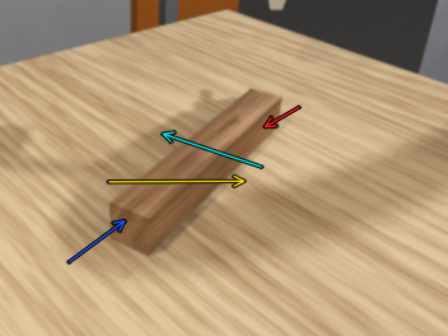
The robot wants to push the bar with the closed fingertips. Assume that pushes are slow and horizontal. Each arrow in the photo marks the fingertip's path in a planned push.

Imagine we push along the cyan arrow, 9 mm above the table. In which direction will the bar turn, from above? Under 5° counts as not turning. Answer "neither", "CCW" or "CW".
CCW

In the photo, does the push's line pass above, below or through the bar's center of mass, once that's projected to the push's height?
Above it

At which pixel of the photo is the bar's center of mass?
(208, 157)

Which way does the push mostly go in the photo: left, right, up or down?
left

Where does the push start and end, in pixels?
From (261, 166) to (163, 134)
